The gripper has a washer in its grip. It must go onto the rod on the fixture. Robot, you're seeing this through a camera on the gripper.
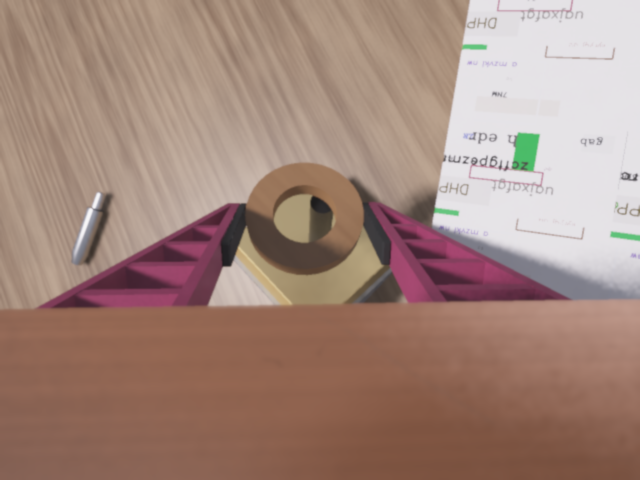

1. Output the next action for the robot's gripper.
Shift the washer 5.9 mm right and 11.3 mm farther from the camera. Then slide it straight on.
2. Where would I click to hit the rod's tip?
(322, 202)
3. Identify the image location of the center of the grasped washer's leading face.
(304, 221)
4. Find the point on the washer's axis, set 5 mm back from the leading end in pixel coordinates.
(304, 215)
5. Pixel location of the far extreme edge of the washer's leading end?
(307, 172)
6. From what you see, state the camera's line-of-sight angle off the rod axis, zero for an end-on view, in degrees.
28°
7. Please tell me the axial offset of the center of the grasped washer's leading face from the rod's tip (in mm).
6.5 mm
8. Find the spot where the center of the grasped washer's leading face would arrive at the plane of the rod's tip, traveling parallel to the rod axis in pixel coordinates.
(304, 229)
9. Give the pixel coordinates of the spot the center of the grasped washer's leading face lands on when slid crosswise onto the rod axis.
(323, 193)
